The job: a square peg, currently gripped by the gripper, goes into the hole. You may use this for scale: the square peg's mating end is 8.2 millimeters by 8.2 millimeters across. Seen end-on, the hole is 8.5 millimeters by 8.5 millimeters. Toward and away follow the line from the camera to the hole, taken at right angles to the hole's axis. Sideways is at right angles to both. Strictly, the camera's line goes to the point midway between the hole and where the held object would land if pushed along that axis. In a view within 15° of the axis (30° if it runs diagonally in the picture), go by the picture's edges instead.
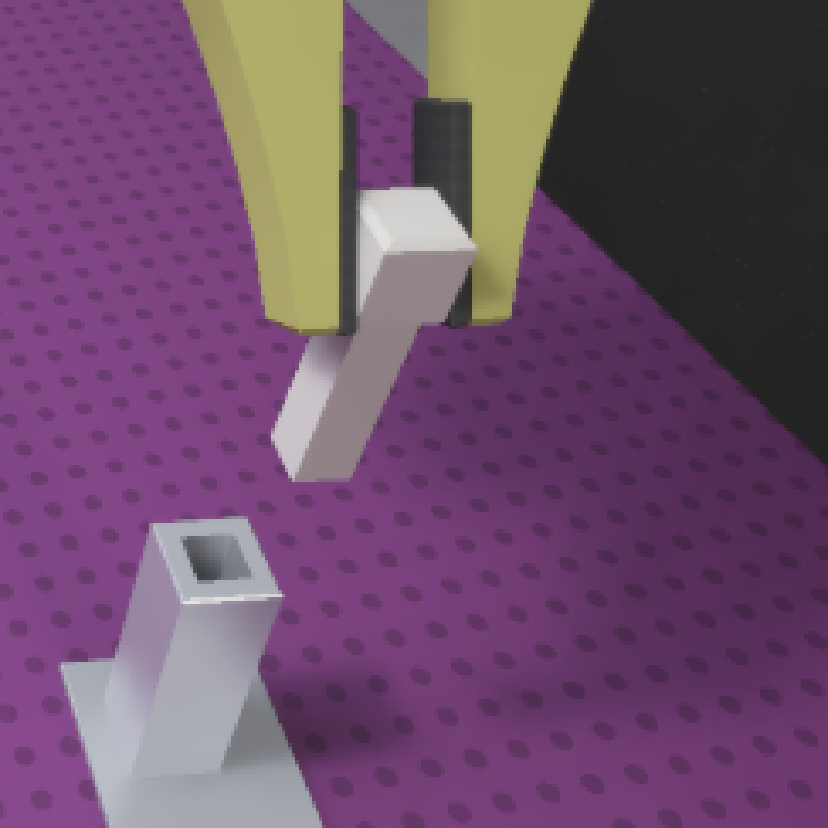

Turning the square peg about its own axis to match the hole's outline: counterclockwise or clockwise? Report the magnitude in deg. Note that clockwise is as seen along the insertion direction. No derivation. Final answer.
0°

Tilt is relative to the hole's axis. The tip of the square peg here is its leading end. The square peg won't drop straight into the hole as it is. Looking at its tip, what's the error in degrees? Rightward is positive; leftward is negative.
-2°

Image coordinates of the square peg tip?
(309, 459)

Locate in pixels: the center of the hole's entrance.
(216, 557)

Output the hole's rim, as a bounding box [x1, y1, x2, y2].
[179, 533, 253, 582]

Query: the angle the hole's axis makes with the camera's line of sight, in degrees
42°

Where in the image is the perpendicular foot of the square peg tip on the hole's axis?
(251, 447)
